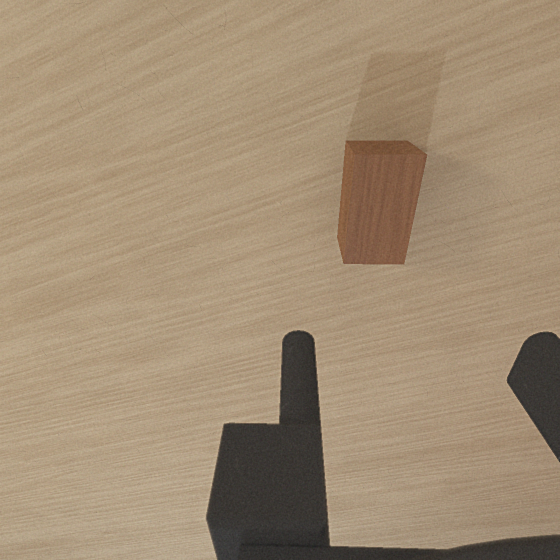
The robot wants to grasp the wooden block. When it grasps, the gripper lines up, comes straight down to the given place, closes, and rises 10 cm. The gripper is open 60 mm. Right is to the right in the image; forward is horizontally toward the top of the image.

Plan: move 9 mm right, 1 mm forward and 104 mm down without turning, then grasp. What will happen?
The fingers miss it, and close on air.

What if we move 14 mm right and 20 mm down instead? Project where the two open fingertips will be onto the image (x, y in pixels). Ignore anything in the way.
(351, 318) and (525, 319)

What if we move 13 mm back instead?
(310, 388) and (498, 390)

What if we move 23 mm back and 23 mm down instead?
(308, 358) and (462, 360)

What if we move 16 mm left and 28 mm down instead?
(267, 304) and (430, 305)

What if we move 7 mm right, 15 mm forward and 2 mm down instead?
(339, 318) and (554, 319)

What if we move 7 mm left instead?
(292, 358) and (492, 360)
